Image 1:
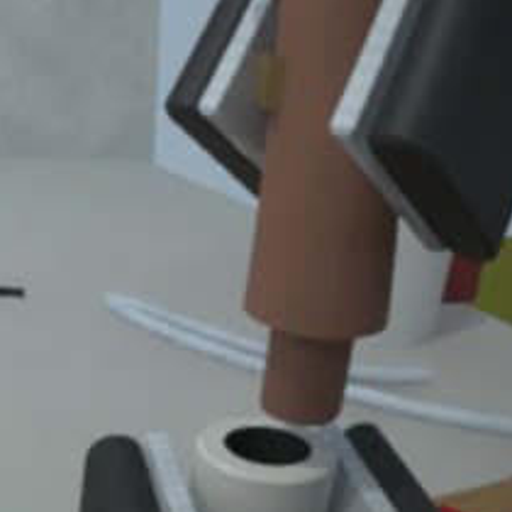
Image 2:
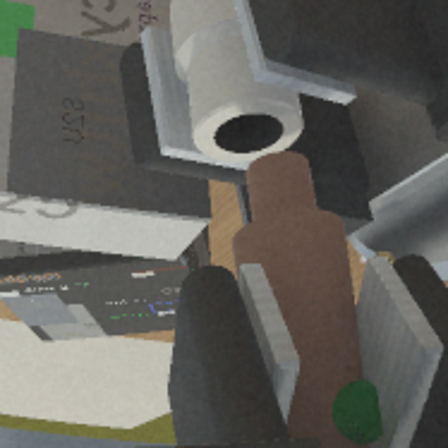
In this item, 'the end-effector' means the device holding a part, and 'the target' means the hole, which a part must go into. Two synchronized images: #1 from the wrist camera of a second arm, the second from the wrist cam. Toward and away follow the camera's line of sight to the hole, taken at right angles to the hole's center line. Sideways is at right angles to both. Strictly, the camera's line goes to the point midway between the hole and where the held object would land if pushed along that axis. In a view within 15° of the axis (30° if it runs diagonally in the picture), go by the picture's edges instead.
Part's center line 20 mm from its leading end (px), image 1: (329, 202)
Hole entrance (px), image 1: (267, 445)
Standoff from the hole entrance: 5.1 mm
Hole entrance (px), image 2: (248, 134)
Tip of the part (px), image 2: (276, 167)

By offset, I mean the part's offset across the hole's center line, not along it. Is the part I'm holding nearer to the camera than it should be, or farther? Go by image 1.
It's nearer than it should be.

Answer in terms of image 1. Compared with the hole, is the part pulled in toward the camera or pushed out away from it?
Pulled in

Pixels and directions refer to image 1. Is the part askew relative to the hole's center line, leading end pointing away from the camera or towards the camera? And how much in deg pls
2° away

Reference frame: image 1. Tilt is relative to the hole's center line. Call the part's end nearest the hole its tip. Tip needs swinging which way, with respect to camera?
Toward the camera.
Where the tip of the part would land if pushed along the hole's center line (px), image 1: (290, 456)
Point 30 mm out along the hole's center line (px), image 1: (307, 142)
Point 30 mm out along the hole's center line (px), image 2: (275, 355)
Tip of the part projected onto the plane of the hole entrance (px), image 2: (271, 133)
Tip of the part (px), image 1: (299, 408)

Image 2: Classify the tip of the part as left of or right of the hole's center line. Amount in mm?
3.0 mm right

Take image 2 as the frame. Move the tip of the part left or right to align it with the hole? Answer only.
Left
